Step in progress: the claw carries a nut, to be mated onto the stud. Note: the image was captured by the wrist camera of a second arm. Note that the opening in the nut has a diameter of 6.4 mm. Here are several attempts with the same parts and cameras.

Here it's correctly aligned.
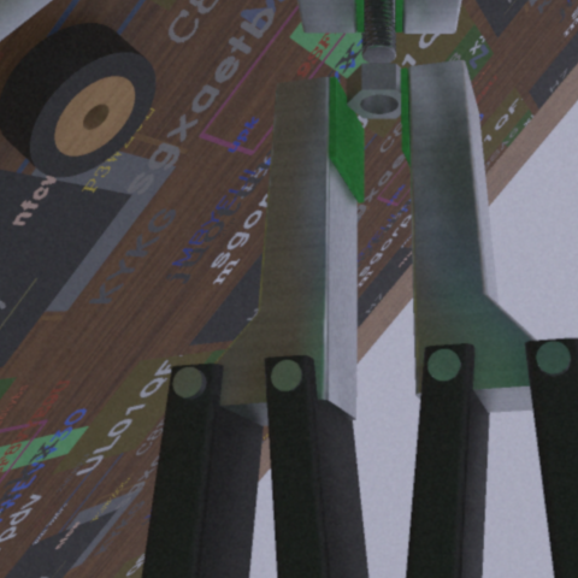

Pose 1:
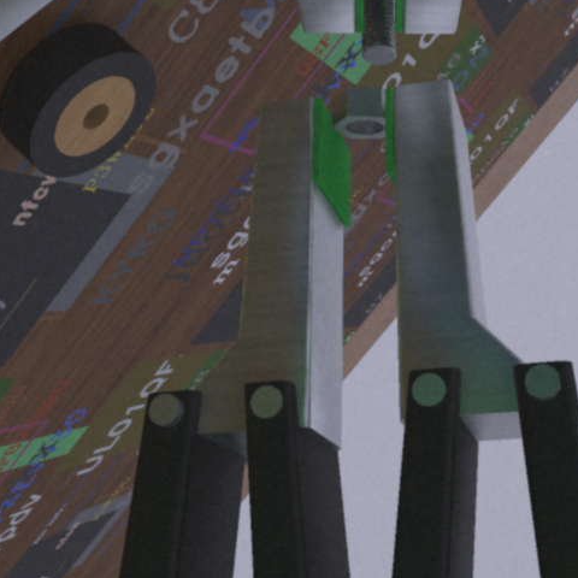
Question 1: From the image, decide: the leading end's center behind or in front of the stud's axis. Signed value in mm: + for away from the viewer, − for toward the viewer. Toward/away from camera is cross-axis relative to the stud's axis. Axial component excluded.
-2.0

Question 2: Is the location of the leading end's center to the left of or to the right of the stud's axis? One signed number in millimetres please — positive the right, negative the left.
-2.4

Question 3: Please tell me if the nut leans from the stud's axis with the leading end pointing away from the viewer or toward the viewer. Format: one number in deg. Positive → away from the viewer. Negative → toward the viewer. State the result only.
-7

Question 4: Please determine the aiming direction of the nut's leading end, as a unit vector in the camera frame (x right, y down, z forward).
[-0.01, -0.98, 0.18]

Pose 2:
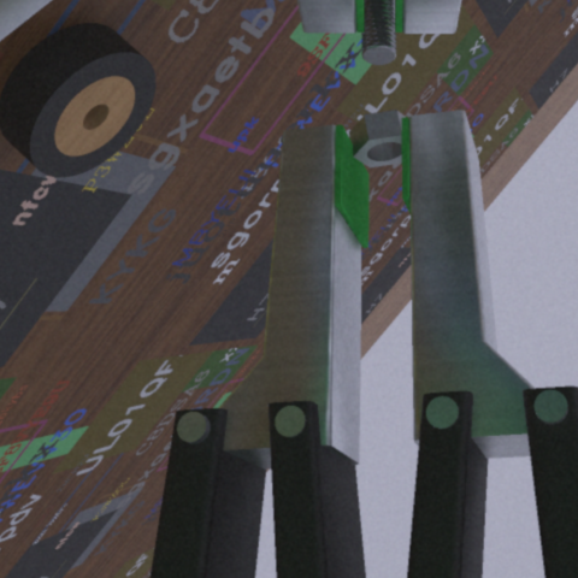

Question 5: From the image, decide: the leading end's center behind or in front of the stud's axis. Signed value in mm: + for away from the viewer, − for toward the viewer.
4.5

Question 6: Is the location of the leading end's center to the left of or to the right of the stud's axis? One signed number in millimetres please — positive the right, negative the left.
0.2

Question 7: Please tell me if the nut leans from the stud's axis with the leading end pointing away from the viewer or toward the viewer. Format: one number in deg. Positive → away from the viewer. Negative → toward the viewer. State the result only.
2

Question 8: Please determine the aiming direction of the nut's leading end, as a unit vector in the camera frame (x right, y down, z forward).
[-0.19, -0.93, 0.31]

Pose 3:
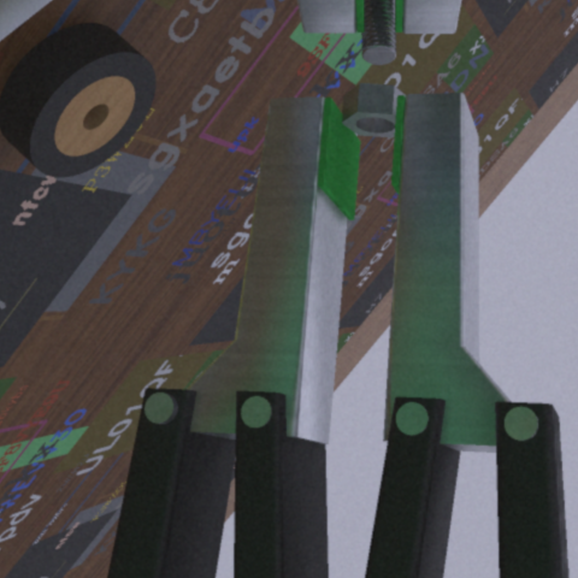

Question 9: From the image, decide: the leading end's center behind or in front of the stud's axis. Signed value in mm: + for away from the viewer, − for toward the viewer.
-3.4

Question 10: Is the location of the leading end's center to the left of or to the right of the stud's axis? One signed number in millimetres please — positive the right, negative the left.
-0.3

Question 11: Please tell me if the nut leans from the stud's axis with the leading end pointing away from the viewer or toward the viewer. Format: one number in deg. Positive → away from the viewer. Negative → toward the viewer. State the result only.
-6

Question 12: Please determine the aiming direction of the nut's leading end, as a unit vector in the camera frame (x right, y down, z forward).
[0.06, -0.98, 0.20]

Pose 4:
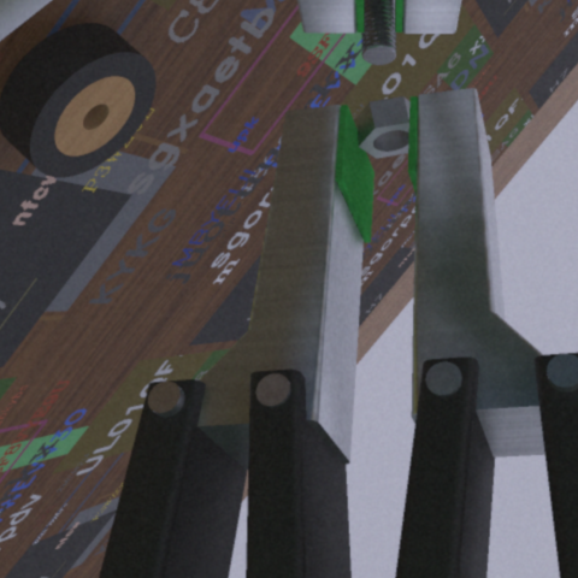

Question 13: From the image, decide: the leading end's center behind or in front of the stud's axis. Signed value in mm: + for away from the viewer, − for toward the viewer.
-2.4

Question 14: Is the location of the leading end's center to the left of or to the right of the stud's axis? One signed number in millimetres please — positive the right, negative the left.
1.2

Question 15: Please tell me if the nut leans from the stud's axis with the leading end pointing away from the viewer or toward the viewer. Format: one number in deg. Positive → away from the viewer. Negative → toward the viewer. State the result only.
3

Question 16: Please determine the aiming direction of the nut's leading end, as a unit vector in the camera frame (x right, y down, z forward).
[-0.20, -0.92, 0.32]

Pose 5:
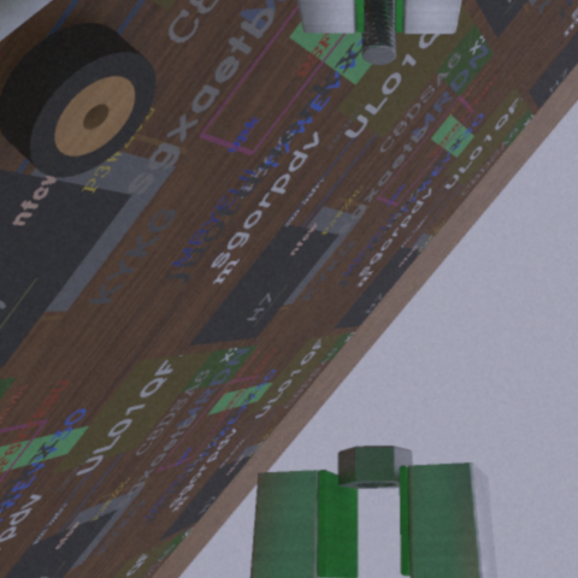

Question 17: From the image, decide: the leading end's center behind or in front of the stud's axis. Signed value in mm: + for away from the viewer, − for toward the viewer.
0.2

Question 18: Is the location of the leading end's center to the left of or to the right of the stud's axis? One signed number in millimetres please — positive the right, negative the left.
-1.1

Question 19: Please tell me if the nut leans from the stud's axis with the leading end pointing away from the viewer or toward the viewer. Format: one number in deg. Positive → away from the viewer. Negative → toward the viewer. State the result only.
0

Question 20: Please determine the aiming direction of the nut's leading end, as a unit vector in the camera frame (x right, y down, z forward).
[-0.02, -0.96, 0.29]
